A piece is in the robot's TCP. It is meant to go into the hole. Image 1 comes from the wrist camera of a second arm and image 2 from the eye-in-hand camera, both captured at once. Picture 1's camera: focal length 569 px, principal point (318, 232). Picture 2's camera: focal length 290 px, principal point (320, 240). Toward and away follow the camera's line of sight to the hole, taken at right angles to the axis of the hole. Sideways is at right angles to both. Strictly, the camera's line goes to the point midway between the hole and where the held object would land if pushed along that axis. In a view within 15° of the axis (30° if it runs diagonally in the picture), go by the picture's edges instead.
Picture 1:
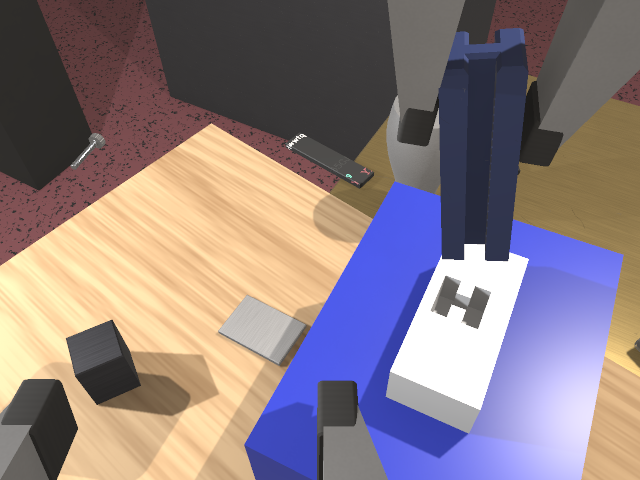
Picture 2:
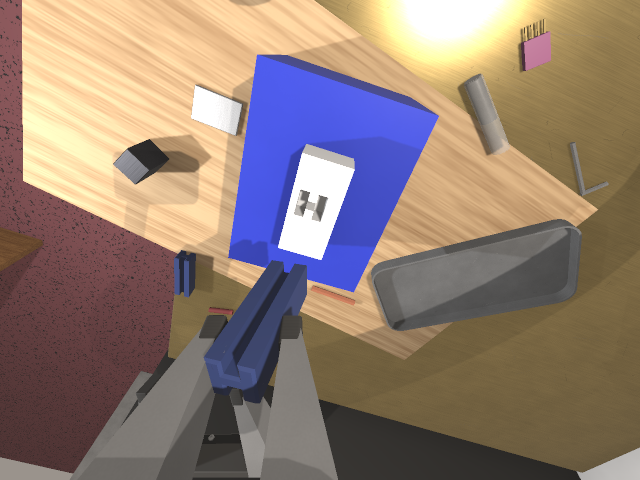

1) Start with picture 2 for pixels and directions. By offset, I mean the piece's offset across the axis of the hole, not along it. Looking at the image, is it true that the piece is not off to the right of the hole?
Yes
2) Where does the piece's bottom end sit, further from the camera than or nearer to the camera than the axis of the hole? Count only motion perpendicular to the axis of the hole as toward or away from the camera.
Further
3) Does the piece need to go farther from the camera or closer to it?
Closer to the camera, by 18.3 mm.
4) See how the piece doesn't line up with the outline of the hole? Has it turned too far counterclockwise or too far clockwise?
counterclockwise
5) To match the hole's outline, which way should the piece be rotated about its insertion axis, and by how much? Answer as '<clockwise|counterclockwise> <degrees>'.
clockwise 16
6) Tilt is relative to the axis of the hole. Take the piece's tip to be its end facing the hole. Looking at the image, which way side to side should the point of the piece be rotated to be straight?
Left
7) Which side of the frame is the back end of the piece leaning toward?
Left
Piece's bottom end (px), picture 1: (474, 239)
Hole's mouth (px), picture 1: (461, 301)
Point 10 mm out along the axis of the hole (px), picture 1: (465, 289)
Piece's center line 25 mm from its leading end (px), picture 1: (476, 187)
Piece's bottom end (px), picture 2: (290, 276)
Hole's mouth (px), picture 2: (310, 206)
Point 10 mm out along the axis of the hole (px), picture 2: (309, 212)
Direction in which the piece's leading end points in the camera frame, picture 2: [0.24, -0.48, 0.85]
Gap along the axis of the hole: 64.8 mm
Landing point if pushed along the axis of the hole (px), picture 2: (303, 225)
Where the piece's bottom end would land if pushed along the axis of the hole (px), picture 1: (446, 331)
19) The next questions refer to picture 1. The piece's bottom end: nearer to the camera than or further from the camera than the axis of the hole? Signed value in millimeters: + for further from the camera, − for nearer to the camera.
-18.2
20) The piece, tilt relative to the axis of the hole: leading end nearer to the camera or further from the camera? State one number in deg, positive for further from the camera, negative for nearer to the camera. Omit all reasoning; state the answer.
-1
